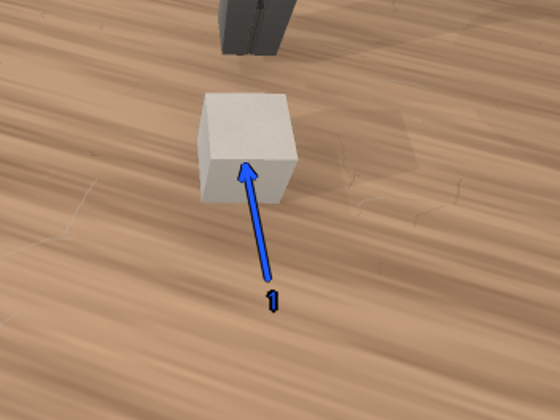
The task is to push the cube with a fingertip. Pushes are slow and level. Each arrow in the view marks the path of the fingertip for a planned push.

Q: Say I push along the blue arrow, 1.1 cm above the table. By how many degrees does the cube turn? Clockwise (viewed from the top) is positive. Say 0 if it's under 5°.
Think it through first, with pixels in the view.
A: The push goes from (267, 279) to (245, 165).
In the view, it goes mostly up.
The center of mass is at (242, 148).
The push's line passes through the center of mass.
Pushing up, through the center of mass, slides it with almost no turn.
Answer: 0
